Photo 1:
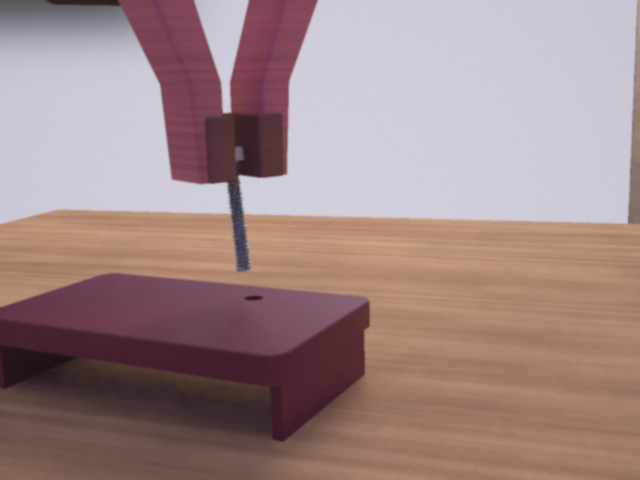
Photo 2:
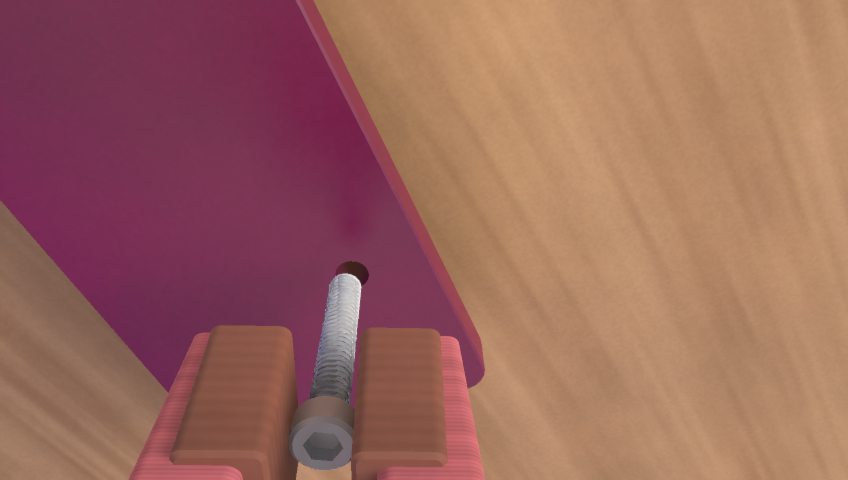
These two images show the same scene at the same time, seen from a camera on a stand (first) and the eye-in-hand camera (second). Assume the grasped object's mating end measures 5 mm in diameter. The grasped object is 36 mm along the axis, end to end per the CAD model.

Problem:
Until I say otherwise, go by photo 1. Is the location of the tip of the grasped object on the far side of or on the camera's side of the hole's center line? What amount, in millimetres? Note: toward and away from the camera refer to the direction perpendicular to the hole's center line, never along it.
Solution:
far side, 2.6 mm
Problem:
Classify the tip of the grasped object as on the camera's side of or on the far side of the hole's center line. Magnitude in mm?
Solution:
far side, 2.6 mm
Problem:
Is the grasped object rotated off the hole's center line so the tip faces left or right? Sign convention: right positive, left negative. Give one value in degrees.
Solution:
4.4
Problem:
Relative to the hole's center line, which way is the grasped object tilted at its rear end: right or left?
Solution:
left
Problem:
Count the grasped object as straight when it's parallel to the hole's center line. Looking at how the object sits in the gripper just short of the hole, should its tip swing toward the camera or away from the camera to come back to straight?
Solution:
Its tip should swing 7.0° away from the camera.
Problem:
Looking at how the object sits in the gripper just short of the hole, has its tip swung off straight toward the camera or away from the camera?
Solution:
Its tip has swung 7.0° toward the camera.
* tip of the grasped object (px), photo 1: (244, 270)
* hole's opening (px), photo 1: (253, 298)
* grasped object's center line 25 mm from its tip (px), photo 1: (233, 185)
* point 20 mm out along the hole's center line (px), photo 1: (250, 230)
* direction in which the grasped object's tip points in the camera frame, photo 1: [0.12, 0.99, 0.08]
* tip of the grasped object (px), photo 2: (345, 286)
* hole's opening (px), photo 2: (352, 274)
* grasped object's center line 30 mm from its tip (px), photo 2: (328, 411)
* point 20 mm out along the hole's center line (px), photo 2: (343, 357)
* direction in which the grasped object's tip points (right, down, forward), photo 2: [-0.03, -0.44, 0.90]
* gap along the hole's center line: 7.8 mm
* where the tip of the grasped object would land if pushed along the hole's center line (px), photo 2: (349, 257)
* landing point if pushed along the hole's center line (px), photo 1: (245, 296)
